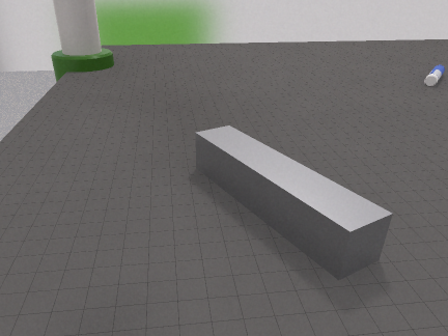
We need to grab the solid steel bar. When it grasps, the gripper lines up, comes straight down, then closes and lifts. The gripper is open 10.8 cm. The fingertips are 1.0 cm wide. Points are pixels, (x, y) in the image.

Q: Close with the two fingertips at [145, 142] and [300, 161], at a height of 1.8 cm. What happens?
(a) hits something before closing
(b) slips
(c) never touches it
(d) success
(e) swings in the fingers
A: e
